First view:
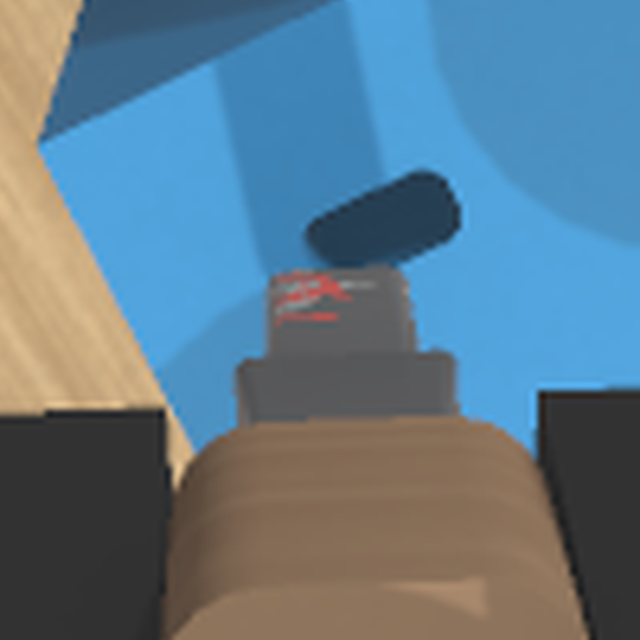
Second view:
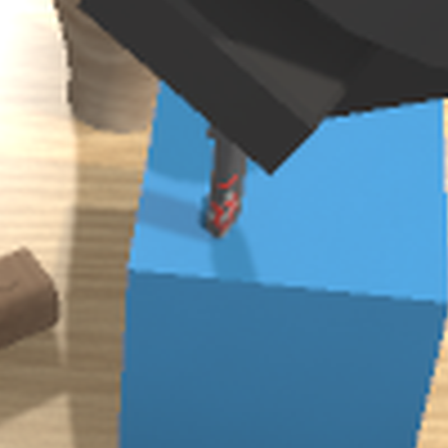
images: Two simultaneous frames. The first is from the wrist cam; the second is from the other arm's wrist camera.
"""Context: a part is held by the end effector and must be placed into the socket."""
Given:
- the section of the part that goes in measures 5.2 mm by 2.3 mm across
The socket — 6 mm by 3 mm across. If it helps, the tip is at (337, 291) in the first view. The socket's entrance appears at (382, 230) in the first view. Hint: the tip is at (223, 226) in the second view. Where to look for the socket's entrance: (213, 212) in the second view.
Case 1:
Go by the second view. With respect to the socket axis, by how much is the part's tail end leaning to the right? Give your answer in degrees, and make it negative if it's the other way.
0
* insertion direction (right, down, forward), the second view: [-0.11, 0.77, 0.63]
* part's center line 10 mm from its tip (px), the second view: (230, 161)
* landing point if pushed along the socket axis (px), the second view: (222, 229)
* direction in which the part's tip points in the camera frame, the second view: [-0.11, 0.77, 0.63]
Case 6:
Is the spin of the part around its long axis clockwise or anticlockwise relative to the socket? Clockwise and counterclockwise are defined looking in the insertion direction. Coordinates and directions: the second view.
clockwise
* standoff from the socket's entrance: 0.4 mm
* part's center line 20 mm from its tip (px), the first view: (350, 433)
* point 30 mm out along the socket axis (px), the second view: (234, 3)
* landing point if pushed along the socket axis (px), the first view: (337, 289)
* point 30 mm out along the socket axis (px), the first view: (415, 445)
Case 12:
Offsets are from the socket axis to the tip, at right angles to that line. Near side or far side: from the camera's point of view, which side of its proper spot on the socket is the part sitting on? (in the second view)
Near side
